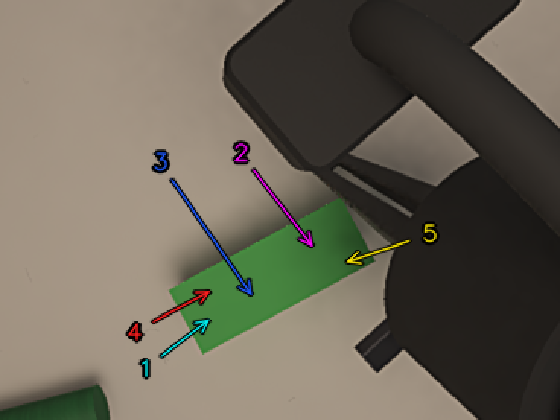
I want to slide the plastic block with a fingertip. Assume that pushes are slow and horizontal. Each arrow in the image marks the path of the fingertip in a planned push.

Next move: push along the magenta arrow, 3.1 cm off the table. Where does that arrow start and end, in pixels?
From [253, 170] to [311, 245]

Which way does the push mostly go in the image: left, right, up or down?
down

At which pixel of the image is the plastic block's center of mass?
[270, 273]

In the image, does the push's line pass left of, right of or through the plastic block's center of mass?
Right of it

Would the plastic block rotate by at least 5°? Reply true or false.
true
